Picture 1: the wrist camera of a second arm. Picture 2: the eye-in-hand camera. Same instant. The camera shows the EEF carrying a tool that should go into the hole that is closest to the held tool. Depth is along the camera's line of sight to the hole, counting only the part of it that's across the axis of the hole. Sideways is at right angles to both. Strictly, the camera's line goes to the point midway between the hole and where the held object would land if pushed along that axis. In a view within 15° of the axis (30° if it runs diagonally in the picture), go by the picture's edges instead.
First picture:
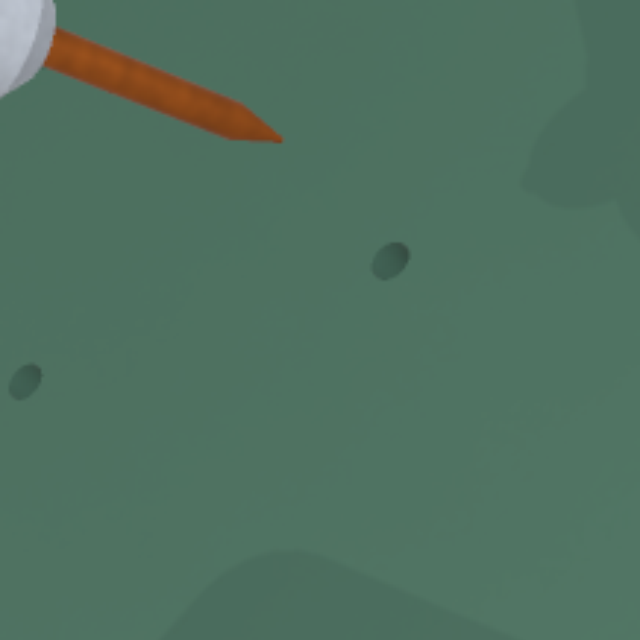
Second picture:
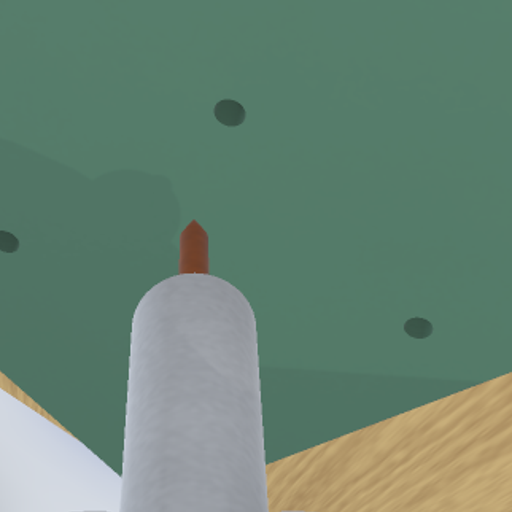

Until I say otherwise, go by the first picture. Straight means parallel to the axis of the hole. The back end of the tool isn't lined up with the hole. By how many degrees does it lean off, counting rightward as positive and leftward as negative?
-20.7°
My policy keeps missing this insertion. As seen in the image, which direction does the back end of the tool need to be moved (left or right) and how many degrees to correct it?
Right, 20.7 degrees
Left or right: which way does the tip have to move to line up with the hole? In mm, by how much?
0 mm
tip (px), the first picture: (281, 140)
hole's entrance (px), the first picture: (390, 260)
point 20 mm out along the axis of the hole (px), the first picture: (222, 88)
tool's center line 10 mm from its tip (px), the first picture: (145, 85)
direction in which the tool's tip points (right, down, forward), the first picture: [0.72, 0.17, 0.68]
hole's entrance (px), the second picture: (229, 113)
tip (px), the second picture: (194, 221)
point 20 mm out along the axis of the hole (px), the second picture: (182, 266)
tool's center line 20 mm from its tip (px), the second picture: (194, 332)
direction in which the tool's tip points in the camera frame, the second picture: [0.00, -0.61, 0.79]
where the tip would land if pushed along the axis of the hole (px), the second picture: (227, 115)
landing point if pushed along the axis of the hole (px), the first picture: (395, 258)
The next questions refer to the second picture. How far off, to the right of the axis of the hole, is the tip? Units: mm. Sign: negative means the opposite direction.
0
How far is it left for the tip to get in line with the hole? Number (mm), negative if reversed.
0
